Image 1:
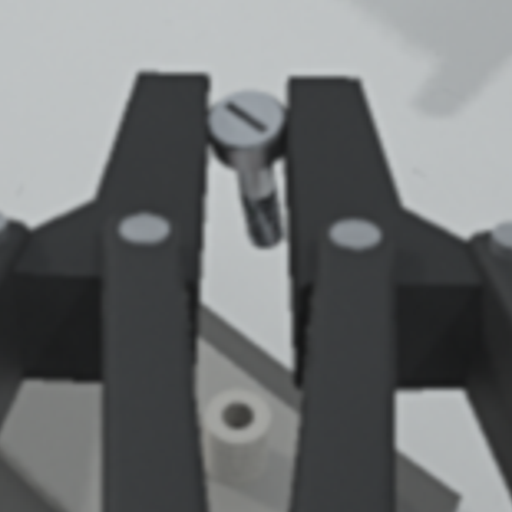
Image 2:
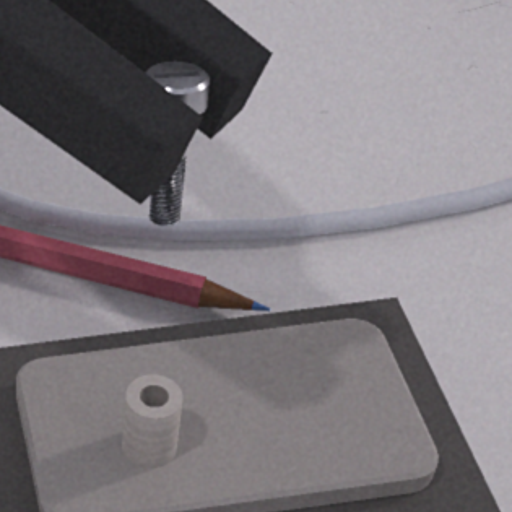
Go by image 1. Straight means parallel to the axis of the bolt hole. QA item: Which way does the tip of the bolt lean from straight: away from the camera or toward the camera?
The tip leans 5° away from the camera.
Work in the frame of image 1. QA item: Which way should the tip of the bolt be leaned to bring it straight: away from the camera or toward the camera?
The tip should be leaned 5° toward the camera.
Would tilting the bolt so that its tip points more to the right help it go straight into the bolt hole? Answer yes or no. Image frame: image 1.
no
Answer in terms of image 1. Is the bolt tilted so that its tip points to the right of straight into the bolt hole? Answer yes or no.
yes
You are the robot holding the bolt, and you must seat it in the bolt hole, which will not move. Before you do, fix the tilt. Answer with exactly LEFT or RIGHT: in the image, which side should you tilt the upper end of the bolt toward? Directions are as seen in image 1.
RIGHT
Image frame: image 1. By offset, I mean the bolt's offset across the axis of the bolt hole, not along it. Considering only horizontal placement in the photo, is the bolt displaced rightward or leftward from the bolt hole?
It's displaced rightward.
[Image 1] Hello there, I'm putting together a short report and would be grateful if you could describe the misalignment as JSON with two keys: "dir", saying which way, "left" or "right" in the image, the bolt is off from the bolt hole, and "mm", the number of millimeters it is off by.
{"dir": "right", "mm": 2.6}
